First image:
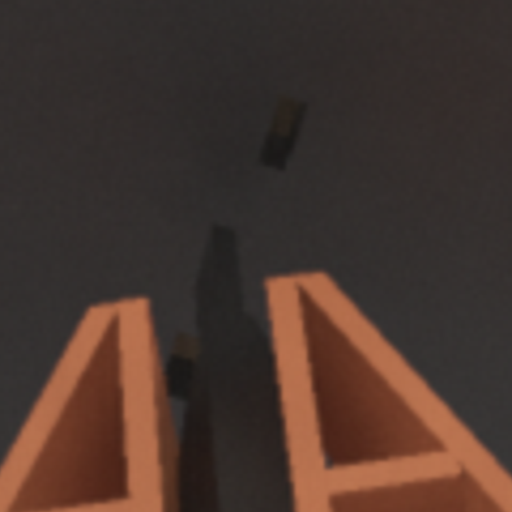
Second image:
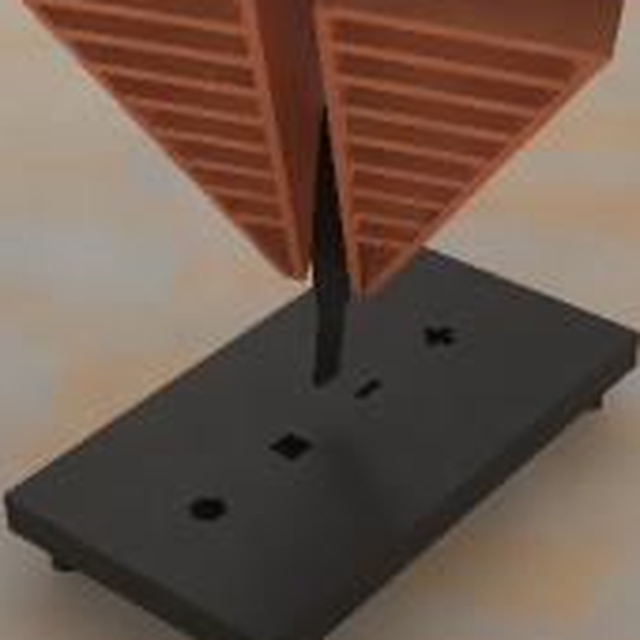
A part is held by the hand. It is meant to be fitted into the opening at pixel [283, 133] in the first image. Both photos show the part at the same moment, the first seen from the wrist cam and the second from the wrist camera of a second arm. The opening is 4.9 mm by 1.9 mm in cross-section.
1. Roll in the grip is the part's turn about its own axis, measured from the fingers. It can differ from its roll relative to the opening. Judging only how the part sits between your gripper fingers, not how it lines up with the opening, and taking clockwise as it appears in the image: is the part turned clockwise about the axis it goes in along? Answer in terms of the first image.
Yes
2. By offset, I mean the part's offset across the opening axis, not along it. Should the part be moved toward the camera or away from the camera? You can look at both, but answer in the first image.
toward the camera
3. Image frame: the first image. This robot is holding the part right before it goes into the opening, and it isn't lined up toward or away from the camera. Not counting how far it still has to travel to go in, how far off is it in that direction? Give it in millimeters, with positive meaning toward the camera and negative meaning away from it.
-6.9 mm
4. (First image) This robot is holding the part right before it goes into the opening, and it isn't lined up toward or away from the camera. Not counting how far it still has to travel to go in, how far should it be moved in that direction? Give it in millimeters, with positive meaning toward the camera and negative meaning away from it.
+6.9 mm
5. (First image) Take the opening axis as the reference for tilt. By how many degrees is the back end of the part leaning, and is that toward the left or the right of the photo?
5°, toward the right.
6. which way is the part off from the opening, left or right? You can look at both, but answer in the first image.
left
